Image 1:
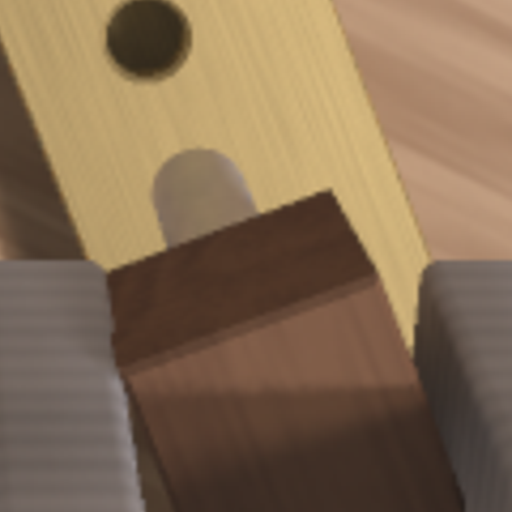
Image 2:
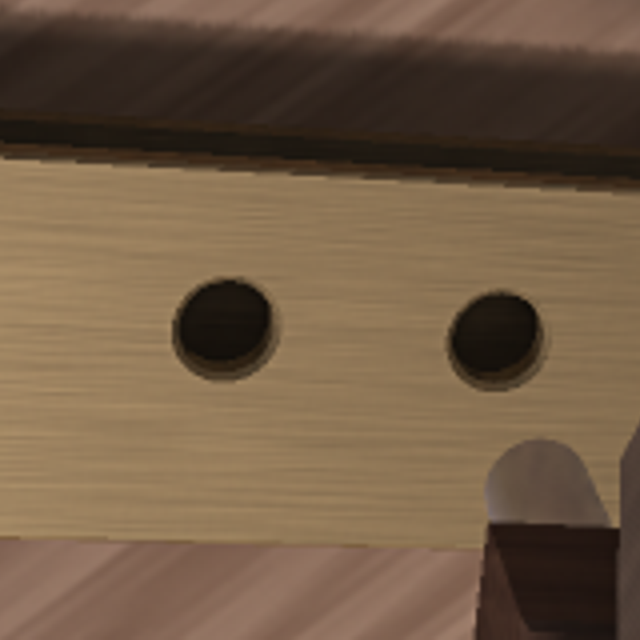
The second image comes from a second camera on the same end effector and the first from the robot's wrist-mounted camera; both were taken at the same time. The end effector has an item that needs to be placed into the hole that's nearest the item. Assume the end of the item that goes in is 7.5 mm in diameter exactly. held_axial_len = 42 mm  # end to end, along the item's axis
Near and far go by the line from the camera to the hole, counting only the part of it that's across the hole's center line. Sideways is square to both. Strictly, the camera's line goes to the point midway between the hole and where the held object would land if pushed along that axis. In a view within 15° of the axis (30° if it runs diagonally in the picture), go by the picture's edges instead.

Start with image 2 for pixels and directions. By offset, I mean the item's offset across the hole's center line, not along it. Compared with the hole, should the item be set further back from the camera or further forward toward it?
Further back
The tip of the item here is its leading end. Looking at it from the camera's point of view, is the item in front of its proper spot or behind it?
front
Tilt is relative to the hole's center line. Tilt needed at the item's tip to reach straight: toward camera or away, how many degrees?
Toward, 3°
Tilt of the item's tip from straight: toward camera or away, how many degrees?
Away, 3°
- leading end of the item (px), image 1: [198, 192]
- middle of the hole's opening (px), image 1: [146, 39]
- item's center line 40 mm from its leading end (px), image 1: [289, 429]
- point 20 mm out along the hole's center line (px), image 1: [173, 88]
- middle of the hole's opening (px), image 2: [499, 340]
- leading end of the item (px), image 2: [537, 490]
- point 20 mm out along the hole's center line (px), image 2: [550, 433]
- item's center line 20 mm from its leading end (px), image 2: [585, 608]
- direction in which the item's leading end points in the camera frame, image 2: [-0.18, -0.09, 0.98]
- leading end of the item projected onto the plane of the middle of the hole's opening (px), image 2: [449, 317]
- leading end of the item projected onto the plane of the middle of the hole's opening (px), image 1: [145, 87]
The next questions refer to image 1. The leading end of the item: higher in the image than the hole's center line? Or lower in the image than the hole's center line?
lower
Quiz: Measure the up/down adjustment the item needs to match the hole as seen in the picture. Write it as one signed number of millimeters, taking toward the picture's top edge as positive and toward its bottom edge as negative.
+4.8 mm
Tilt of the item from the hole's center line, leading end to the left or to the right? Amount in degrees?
0 degrees
